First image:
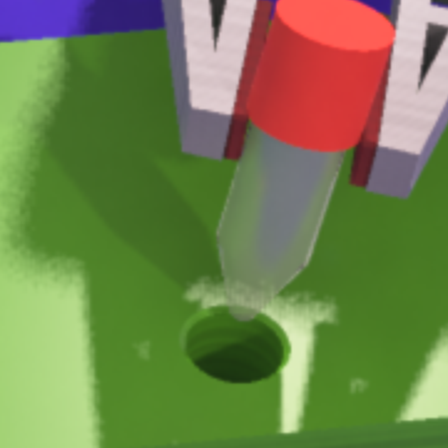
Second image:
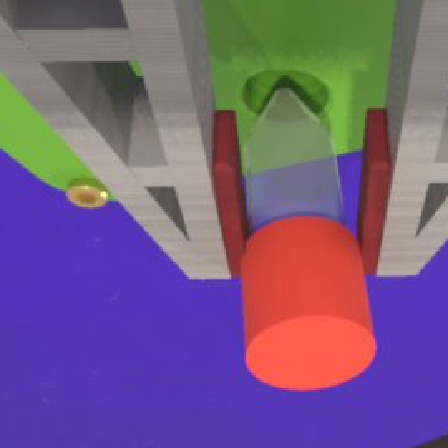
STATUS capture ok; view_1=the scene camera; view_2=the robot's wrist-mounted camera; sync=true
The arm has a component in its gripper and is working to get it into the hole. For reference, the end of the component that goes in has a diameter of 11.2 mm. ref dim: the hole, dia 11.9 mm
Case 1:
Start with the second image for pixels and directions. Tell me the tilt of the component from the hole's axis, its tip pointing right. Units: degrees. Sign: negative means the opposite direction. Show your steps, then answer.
Tip at (283, 96)
30 mm back along its center line: (302, 273)
If it were straight, that would be at (274, 304)
The difference has a component of 26.1 px right
At about 8.83 px/mm, that's 26.1 / 8.83 = 3.0 mm
Its rear end leans asin(3.0 / 30) = 6° that way, so its tip points left
Final answer: -6
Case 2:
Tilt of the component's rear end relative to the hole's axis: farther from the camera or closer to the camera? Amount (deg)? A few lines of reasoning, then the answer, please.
If it were straight, the component would be seen about 53° from end-on
It's seen about 40° from end-on
Its rear end leans 53 - 40 = 13° closer to the camera, so its tip points farther from the camera
Final answer: Closer, 13°
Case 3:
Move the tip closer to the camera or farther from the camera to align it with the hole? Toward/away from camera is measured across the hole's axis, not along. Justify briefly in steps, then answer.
The second image: tip at (283, 96), hole at (284, 100)
The first image: tip at (240, 314), hole at (235, 343)
Let g be the gap along the axis, d the offset away from the second image's camera, and s the offset to the right in the second image
s ≈ -0.1 mm
In the second image it looks -0.5 mm out along the axis: 0.8 g + 0.6 d = -0.5
In the first image it looks 3.6 mm out along the axis: 0.71 g - 0.7 d - 0.05 s = 3.6
Solving: g = 1.8 mm, d = -3.3 mm
Final answer: Farther
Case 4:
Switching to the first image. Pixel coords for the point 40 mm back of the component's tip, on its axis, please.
(333, 26)
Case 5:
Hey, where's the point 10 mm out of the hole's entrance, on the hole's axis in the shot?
(245, 284)
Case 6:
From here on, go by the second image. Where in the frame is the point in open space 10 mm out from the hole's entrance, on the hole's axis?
(281, 162)
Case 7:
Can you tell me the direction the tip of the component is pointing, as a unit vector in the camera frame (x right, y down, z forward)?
[-0.10, -0.76, 0.64]
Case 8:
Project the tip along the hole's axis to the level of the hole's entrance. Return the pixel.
(284, 85)
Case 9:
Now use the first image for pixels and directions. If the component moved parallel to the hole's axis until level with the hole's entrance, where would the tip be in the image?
(238, 325)
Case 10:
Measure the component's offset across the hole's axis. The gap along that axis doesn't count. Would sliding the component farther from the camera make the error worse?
Yes
